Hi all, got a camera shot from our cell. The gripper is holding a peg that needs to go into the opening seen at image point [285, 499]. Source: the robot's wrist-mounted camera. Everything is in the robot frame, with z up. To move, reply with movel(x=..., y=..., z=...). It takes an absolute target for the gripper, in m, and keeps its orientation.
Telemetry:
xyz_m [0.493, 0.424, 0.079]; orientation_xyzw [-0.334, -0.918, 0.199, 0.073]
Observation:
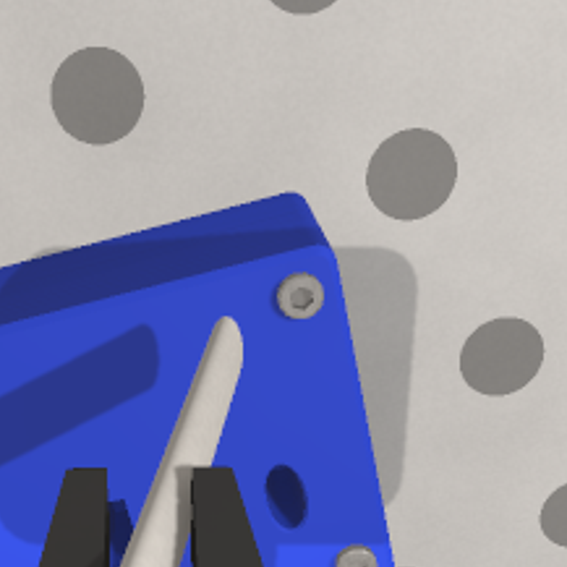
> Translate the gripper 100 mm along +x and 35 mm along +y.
movel(x=0.593, y=0.459, z=0.079)
